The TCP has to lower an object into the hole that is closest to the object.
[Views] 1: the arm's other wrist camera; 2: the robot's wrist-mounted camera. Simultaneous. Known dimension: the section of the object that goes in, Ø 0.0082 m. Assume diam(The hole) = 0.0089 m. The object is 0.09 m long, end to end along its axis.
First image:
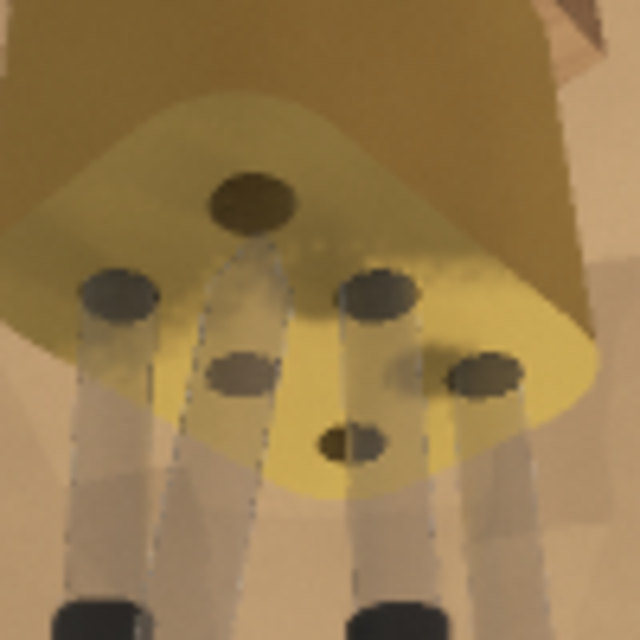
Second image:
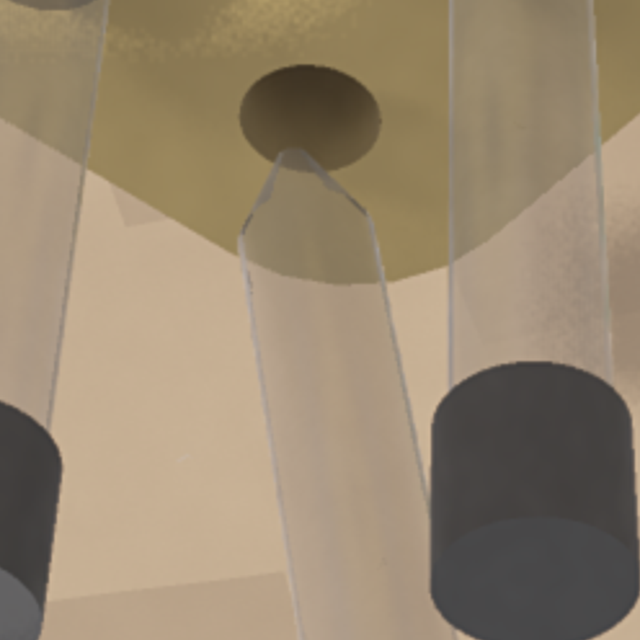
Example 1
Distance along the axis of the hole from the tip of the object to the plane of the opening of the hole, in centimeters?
0.42 cm

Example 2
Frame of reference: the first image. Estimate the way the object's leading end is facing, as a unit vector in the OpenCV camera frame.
[0.19, -0.86, 0.46]

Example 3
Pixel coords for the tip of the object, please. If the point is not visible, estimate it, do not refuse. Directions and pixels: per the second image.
[292, 160]

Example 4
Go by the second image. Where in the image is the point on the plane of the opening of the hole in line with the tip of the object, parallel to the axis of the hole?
[295, 116]

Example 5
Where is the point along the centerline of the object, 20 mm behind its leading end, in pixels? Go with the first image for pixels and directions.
[229, 402]

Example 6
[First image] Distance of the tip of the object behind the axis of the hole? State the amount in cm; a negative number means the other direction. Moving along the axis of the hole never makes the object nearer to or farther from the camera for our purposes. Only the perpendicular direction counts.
0.04

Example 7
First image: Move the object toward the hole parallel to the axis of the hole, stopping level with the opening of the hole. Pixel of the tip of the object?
[261, 207]

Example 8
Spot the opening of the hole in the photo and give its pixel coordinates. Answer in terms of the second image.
[310, 119]

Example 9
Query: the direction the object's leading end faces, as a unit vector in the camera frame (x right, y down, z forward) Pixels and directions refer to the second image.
[-0.19, -0.73, 0.65]

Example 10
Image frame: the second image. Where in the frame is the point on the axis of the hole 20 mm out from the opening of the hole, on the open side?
[297, 348]

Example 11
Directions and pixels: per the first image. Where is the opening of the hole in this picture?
[252, 205]

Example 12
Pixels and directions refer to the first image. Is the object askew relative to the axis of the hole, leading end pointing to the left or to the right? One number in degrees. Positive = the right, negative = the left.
9.1

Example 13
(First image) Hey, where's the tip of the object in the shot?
[261, 239]

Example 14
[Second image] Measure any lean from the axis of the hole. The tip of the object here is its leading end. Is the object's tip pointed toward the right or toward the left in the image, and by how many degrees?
Toward the left, 8.9°

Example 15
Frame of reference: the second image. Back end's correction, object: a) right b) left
b

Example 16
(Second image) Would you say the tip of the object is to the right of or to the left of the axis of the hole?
left

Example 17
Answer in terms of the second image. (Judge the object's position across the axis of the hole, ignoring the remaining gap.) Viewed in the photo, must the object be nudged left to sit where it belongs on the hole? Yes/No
No
